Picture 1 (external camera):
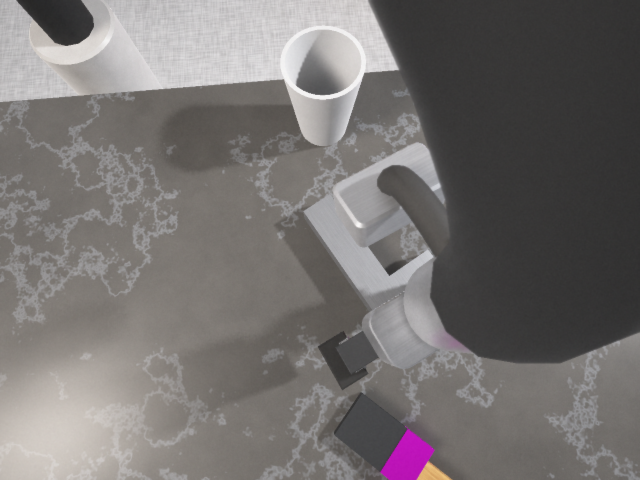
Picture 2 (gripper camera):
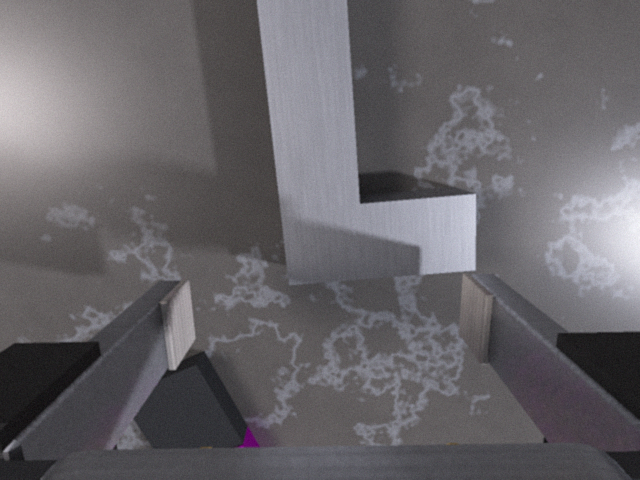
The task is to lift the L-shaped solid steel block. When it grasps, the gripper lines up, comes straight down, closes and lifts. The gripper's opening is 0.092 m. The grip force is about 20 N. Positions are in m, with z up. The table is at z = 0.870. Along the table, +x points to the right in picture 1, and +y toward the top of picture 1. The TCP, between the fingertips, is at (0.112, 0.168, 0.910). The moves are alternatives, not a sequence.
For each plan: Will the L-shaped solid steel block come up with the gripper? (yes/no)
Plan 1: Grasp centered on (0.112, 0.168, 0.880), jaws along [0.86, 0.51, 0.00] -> no
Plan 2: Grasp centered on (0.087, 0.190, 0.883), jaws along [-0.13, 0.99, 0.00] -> no
